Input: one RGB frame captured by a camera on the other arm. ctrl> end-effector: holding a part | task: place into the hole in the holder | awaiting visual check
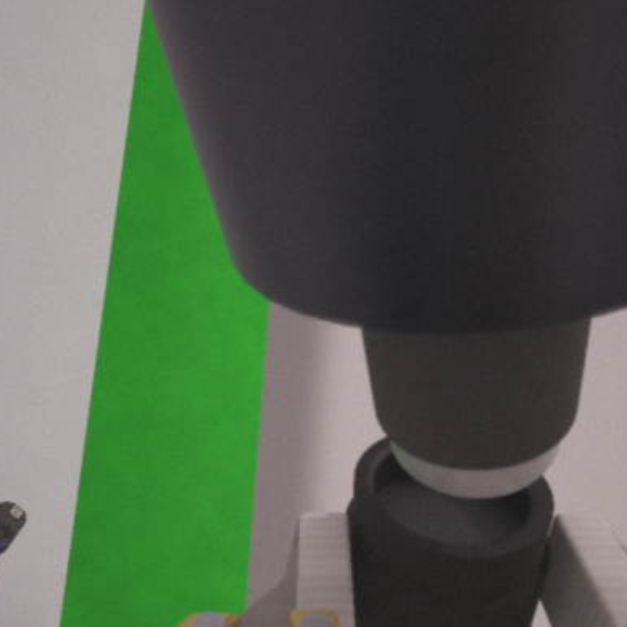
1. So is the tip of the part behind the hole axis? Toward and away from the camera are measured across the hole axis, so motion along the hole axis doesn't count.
no
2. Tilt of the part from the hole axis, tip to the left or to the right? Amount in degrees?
right, 7.1 degrees
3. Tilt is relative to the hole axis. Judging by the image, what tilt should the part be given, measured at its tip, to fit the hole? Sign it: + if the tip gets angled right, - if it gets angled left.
-7.1°
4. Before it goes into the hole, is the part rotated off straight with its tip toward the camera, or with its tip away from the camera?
It's rotated with its tip away from the camera.
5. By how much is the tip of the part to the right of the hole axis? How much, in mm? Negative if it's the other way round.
2.2
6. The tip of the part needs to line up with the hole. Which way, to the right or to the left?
left
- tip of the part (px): [471, 436]
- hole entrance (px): [450, 482]
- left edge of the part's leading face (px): [396, 429]
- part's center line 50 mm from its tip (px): [465, 96]
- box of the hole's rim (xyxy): [373, 437, 532, 539]
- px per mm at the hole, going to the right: 5.8
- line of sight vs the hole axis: 51.2 degrees
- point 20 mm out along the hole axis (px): [465, 386]
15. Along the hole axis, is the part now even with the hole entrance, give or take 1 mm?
no
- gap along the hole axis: 13.6 mm
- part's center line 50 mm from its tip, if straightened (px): [531, 76]
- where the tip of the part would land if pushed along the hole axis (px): [460, 501]
